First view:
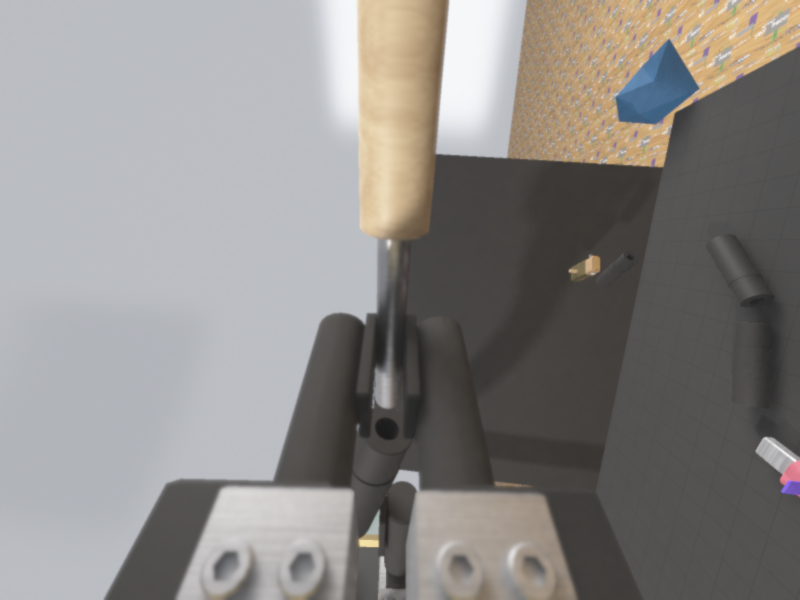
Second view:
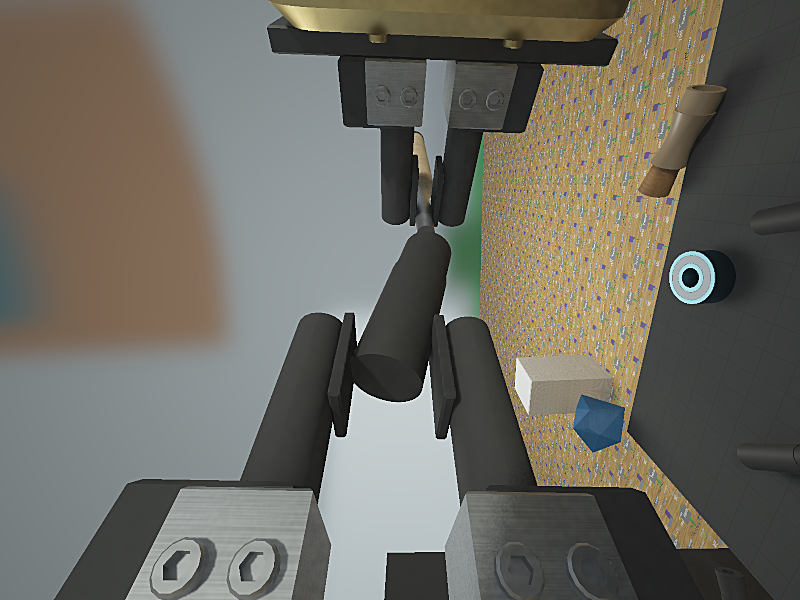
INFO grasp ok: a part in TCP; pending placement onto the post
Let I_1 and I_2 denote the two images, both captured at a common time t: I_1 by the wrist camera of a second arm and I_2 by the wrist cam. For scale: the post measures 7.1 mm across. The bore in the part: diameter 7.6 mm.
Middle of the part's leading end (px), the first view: (387, 428)
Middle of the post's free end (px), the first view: (388, 398)
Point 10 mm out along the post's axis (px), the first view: (387, 423)
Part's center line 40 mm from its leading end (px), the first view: (358, 496)
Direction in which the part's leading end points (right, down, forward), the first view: [0.28, -0.82, -0.51]
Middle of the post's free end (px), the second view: (425, 234)
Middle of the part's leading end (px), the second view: (427, 251)
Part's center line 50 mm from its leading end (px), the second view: (389, 365)
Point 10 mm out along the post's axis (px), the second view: (427, 247)
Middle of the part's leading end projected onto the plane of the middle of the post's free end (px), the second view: (425, 234)
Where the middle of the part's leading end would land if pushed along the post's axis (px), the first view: (388, 397)
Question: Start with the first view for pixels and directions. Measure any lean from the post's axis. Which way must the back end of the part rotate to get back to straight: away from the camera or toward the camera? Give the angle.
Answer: Toward the camera, 3°
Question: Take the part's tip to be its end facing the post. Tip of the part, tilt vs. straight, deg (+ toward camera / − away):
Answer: 3°
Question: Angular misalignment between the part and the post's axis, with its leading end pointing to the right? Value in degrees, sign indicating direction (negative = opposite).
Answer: 14
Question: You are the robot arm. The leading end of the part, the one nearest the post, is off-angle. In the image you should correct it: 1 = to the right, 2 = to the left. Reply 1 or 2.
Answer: 2
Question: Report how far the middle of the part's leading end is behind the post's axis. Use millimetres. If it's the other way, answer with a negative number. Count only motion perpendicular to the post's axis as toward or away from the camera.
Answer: 0.2
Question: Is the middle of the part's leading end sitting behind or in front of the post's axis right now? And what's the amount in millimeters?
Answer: Behind, 0.2 mm
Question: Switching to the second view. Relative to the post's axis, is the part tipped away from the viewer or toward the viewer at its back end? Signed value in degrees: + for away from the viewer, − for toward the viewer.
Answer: 0
